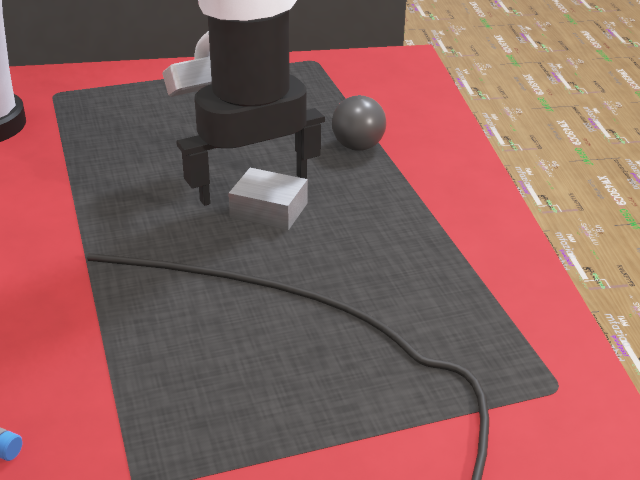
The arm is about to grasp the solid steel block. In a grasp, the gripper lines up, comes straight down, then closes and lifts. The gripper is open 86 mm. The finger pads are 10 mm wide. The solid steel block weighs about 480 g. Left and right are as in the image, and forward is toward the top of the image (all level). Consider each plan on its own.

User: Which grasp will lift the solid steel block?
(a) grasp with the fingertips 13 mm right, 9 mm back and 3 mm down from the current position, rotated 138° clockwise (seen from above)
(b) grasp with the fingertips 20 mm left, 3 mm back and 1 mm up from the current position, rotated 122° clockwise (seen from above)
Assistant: (a)
